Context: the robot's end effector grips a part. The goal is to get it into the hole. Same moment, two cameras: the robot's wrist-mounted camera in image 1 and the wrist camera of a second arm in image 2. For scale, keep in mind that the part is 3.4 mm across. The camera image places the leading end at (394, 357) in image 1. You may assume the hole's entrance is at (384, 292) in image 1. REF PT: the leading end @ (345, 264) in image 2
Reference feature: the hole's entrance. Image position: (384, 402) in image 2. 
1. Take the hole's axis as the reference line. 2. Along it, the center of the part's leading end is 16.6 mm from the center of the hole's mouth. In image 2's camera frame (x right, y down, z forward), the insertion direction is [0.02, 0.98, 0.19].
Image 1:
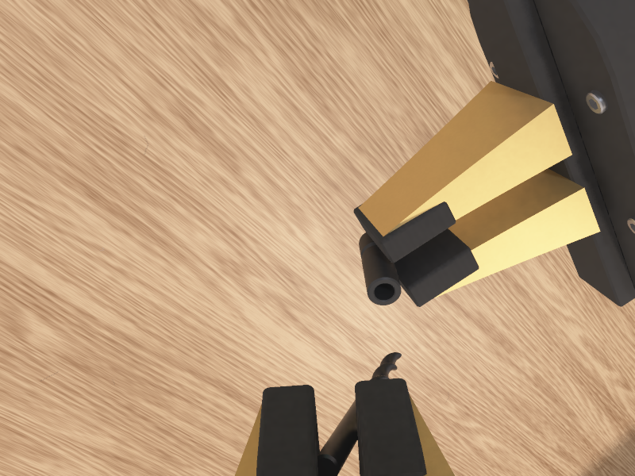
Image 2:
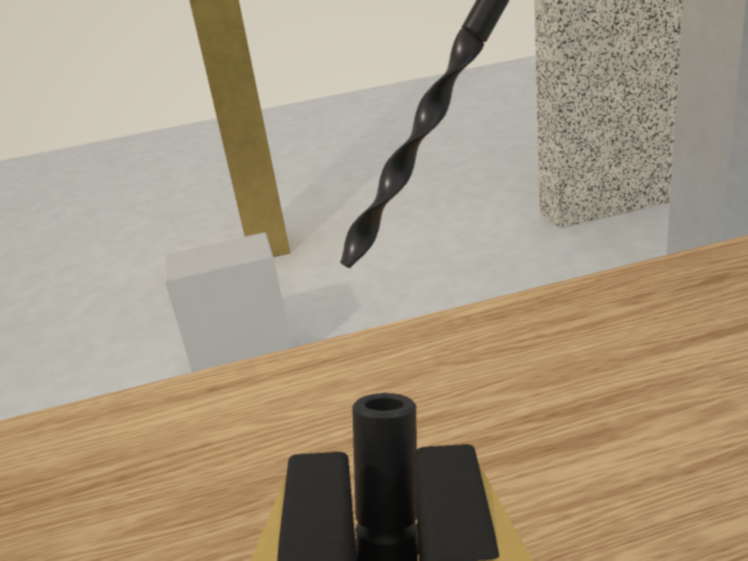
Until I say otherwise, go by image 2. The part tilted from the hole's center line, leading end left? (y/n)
yes
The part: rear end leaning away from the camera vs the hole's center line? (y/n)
yes
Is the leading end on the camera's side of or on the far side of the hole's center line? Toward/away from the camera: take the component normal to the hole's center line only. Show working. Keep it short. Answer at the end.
Image 2: leading end at (345, 264), hole at (384, 402)
Image 1: leading end at (394, 357), hole at (384, 292)
Let g be the gap along the axis, d the offset away from image 2's camera, and s the offset to the right in image 2
s ≈ -4.3 mm
In image 2 it looks 16.3 mm out along the axis: 0.93 g + 0.36 d + 0.01 s = 16.3
In image 1 it looks -0.8 mm across the axis (right is positive): -0.96 d - 0.28 s = -0.8
Solving: g = 16.8 mm, d = 2.1 mm
Answer: far side
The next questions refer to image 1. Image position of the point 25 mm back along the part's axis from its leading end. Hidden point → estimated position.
(371, 394)
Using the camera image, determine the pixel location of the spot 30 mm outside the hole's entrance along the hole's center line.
(404, 385)
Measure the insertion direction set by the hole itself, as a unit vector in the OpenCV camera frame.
[-0.02, -0.49, 0.87]
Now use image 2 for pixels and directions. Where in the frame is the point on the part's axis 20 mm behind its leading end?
(428, 115)
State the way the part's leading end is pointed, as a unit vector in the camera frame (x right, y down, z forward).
[-0.49, 0.87, 0.10]
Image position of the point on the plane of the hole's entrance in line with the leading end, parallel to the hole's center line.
(349, 397)
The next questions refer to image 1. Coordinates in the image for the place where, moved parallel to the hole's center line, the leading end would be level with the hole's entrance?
(384, 309)
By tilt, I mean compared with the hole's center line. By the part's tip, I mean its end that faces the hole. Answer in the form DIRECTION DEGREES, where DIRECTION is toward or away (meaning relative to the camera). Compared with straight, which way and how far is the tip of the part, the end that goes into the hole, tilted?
away 29
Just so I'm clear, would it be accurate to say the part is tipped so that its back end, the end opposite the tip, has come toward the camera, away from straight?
Yes
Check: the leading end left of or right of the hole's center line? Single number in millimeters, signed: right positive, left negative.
-0.8
